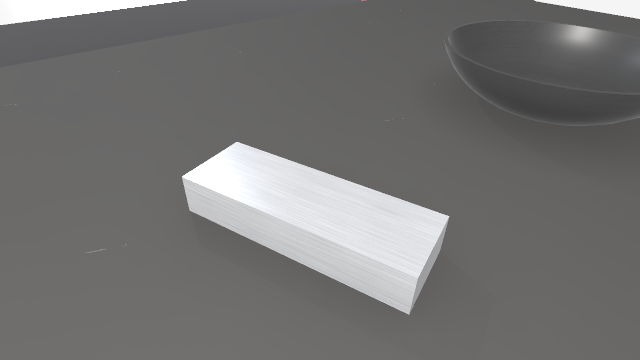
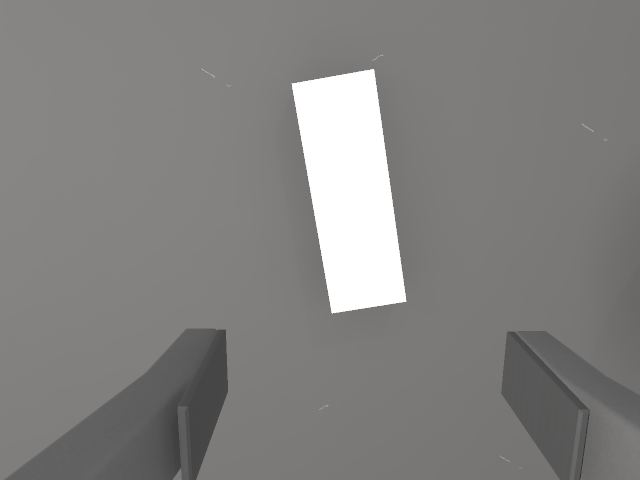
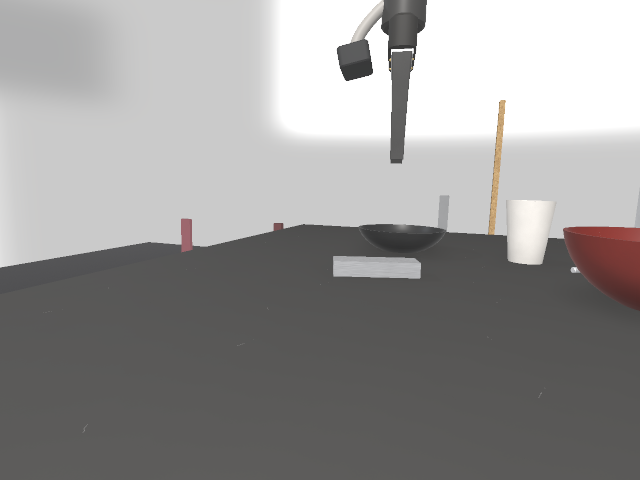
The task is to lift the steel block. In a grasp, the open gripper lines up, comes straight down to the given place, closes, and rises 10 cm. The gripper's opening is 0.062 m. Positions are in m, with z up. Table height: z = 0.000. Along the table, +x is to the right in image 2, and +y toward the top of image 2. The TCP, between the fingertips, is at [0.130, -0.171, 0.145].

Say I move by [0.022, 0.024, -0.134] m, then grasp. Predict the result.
A finger hits the steel block on the way in.

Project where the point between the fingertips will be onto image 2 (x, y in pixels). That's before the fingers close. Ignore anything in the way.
[388, 187]

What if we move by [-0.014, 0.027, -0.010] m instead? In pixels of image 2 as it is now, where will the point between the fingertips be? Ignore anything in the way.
[303, 232]

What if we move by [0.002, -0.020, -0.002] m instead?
[371, 433]
